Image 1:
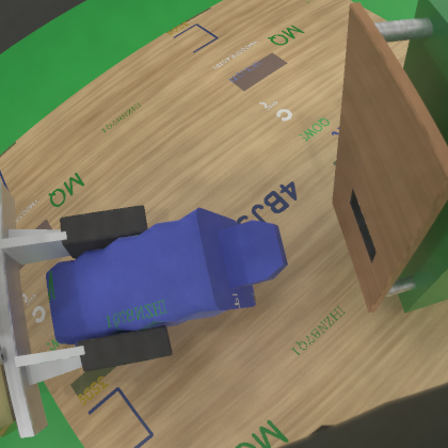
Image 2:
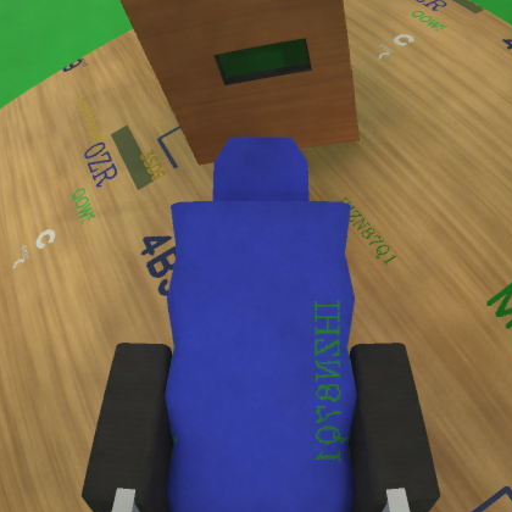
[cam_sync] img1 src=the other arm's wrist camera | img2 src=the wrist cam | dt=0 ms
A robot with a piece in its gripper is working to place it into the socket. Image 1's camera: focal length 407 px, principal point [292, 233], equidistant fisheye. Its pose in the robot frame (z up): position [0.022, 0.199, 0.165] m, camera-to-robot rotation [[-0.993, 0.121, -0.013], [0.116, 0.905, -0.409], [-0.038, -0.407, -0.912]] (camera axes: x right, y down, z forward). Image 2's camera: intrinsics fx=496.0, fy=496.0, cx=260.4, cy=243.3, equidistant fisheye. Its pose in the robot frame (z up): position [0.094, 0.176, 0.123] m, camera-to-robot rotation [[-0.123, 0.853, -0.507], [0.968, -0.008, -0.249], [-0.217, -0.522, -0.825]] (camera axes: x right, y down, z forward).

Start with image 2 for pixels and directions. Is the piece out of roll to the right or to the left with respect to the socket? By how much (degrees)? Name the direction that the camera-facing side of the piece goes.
right, 12°

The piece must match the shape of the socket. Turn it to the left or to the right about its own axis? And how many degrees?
left, 12°

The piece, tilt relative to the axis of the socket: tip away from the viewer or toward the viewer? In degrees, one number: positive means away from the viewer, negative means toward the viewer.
-19

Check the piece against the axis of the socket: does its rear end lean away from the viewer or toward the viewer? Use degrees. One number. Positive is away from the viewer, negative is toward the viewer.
19

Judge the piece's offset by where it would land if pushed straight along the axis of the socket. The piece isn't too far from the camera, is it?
Yes, it is.

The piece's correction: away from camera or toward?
Toward the camera.

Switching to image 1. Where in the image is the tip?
[280, 244]

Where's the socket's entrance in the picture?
[362, 225]

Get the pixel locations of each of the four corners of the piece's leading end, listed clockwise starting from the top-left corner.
[273, 223], [278, 225], [288, 264], [283, 264]

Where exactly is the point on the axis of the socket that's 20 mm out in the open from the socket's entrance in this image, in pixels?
[300, 241]

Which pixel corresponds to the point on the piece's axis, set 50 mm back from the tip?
[151, 283]

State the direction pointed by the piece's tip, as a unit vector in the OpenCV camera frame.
[0.92, -0.29, -0.25]

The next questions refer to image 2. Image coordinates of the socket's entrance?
[263, 62]

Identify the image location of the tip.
[260, 141]

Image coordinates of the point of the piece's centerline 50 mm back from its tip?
[260, 389]

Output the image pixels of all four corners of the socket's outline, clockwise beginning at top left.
[216, 56], [304, 40], [309, 69], [226, 83]

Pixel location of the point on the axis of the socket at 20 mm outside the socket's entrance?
[264, 117]

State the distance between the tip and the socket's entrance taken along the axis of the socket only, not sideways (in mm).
25.8 mm

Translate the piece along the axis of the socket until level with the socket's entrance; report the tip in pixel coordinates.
[259, 67]

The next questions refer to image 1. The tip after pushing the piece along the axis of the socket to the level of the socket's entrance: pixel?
[360, 224]
